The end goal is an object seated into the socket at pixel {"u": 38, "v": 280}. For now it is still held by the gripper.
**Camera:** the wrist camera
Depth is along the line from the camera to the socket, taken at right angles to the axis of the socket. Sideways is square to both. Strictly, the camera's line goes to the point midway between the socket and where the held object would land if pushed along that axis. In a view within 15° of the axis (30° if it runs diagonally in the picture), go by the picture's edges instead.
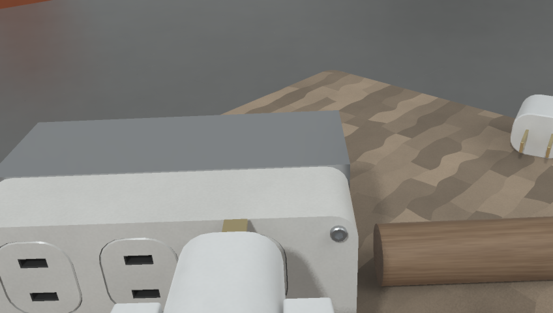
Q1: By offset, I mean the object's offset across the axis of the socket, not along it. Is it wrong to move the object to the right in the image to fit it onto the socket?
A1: Yes
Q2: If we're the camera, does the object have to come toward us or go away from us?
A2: away from us
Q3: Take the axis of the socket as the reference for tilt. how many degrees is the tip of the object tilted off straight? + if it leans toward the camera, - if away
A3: -4°
